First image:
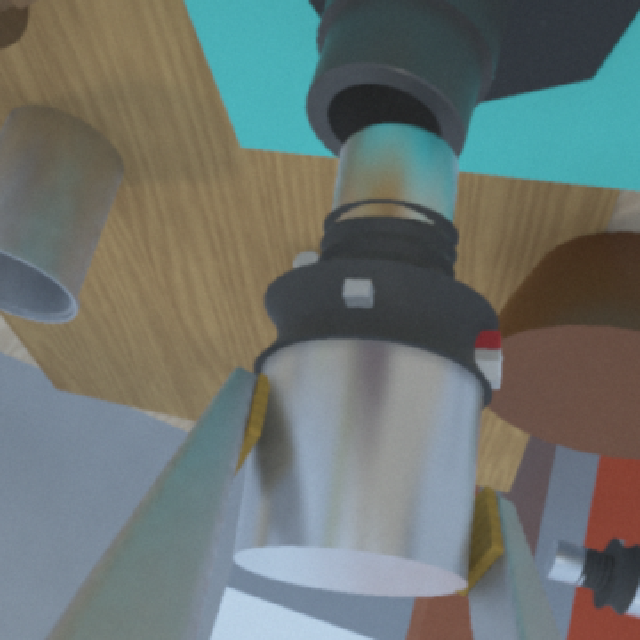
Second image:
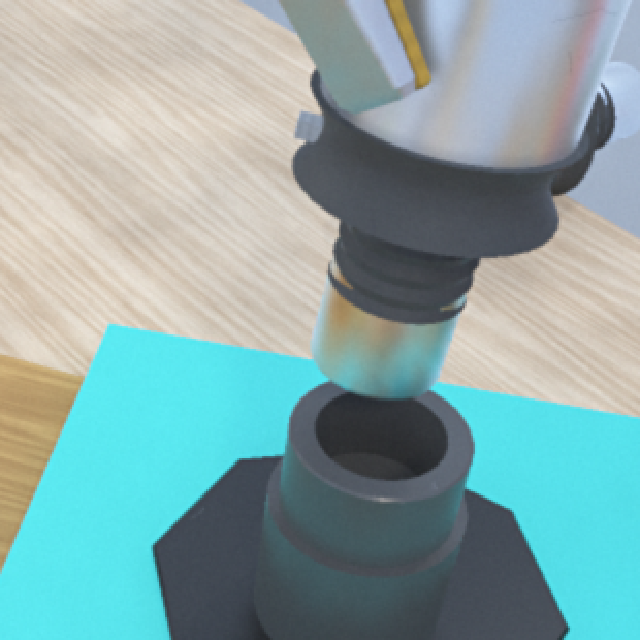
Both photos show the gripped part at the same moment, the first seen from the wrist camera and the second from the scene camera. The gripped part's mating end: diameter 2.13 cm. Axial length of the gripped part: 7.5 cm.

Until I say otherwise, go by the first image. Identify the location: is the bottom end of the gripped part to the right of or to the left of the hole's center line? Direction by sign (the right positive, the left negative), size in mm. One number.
4.3

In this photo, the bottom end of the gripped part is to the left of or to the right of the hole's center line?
Right

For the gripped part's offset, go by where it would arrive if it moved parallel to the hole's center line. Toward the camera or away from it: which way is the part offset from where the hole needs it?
Toward

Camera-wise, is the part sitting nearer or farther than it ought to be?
nearer

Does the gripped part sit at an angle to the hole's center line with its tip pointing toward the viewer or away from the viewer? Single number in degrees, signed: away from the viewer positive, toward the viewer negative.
-2

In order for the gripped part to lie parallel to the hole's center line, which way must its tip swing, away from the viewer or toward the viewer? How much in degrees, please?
Away, 2°

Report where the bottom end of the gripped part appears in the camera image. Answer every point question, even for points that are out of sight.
[399, 159]

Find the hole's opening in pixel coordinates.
[384, 127]

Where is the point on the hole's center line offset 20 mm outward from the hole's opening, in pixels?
[357, 216]

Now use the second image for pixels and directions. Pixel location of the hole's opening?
[381, 433]

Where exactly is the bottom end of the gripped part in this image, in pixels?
[373, 363]

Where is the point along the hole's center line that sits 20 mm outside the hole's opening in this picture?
[402, 337]

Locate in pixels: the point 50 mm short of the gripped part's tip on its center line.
[462, 60]

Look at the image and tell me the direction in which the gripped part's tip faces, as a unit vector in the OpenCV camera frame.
[-0.15, 0.76, 0.63]

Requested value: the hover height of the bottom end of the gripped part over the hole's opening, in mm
9.6 mm

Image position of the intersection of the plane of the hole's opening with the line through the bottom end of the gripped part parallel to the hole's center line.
[364, 407]

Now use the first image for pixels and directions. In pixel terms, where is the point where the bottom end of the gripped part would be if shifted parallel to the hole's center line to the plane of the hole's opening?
[411, 117]

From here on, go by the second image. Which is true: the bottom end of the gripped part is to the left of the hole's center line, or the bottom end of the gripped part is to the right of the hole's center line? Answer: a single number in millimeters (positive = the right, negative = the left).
-3.5

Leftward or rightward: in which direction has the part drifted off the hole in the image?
Leftward

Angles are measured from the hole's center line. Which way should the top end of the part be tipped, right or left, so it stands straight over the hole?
It should be tipped left.

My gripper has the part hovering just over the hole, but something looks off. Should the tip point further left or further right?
Further right.

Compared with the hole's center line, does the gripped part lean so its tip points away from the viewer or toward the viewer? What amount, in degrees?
Toward, 7°

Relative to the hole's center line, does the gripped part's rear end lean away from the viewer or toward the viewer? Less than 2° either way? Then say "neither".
Away
